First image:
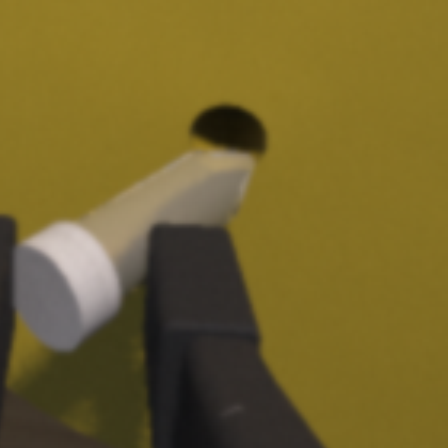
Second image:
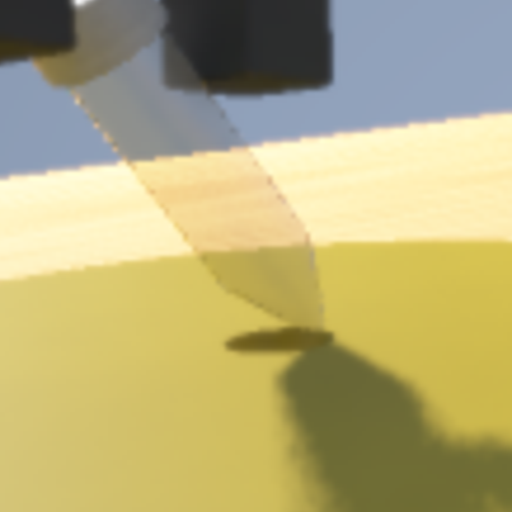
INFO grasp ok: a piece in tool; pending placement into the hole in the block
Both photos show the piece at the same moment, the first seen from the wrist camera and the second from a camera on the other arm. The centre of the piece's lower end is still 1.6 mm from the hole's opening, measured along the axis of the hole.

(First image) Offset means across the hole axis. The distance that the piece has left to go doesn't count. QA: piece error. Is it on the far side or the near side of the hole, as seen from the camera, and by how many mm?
Far side, 2.8 mm
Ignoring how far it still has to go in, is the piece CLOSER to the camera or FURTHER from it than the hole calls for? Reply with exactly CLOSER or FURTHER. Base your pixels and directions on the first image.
FURTHER
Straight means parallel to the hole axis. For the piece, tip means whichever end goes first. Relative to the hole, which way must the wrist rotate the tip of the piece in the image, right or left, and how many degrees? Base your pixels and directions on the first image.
Left, 32 degrees
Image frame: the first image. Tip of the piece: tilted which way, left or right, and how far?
32° to the right
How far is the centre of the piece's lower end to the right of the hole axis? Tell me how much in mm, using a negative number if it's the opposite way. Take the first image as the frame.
3.1
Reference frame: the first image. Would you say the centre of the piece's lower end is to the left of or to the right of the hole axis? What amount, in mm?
3.1 mm right
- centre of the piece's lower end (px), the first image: x=246, y=161
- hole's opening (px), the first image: x=227, y=139
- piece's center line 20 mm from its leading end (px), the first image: x=167, y=214
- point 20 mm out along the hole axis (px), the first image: x=220, y=212
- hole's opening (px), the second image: x=279, y=340
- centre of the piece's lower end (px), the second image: x=315, y=325
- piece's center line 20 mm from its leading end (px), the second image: x=213, y=188
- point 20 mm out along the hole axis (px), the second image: x=258, y=165
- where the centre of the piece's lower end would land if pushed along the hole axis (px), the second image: x=316, y=338
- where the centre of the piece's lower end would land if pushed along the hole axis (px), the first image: x=246, y=156
